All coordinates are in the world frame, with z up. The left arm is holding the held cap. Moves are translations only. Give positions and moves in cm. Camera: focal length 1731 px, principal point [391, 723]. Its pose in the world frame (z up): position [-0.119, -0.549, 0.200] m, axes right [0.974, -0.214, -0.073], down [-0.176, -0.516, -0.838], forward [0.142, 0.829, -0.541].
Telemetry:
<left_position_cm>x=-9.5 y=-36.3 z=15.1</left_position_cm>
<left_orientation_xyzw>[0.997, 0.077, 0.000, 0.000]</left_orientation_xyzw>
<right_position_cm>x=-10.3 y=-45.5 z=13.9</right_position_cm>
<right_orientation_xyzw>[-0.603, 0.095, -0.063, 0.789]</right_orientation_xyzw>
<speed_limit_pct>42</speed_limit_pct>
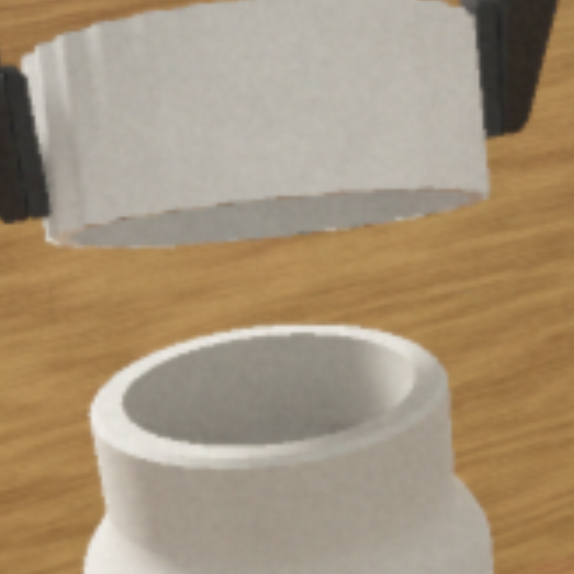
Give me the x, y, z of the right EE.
x=-10.3 y=-45.5 z=13.9
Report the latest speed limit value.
42%
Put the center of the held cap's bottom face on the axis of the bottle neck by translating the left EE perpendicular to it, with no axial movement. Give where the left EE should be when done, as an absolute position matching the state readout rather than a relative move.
x=-9.6 y=-35.6 z=15.1
